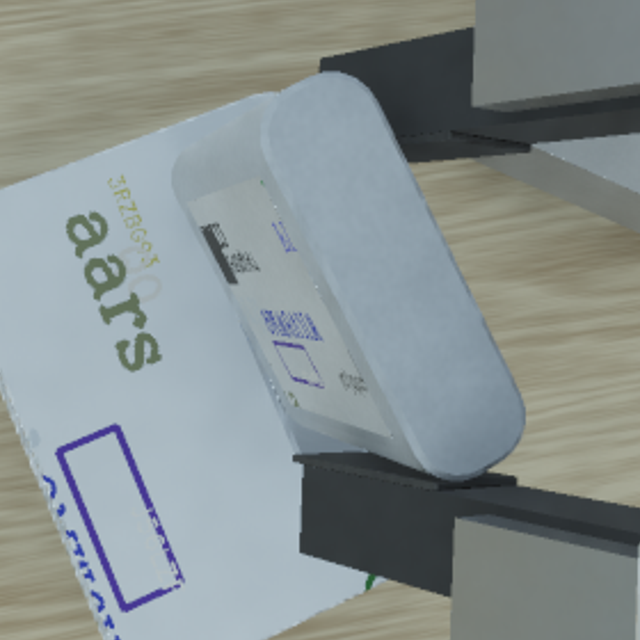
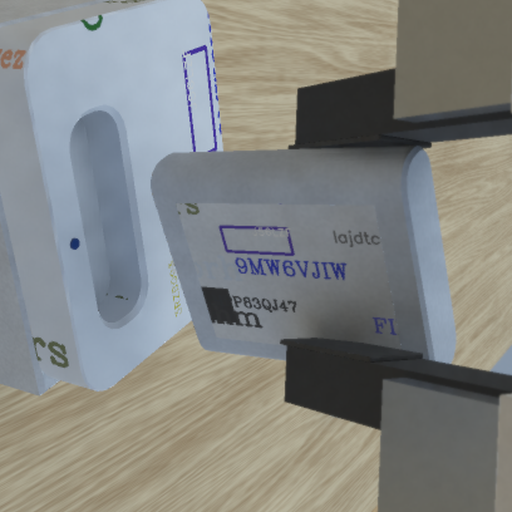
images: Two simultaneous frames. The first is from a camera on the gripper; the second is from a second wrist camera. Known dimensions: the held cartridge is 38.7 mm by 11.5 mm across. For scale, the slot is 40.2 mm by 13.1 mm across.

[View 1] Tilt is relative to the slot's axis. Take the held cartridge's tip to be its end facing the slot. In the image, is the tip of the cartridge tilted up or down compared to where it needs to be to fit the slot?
up
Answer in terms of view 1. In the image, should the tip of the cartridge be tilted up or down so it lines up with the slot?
down
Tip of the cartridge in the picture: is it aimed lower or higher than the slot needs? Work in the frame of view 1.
higher
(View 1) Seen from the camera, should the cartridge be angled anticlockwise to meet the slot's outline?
No
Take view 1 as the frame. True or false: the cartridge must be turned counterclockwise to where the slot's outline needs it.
False
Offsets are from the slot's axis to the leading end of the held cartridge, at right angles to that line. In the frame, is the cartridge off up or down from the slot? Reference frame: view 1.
up
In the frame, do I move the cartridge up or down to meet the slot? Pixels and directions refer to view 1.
down
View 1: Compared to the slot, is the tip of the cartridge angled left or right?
Left.
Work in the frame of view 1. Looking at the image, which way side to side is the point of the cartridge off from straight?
Left
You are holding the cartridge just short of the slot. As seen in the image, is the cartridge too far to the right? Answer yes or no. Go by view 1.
No
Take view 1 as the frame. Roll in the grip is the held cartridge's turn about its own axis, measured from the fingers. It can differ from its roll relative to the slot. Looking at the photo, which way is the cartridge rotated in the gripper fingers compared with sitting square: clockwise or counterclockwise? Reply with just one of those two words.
counterclockwise
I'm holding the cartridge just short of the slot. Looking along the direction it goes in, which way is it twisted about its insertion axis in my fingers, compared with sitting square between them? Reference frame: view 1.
Counterclockwise
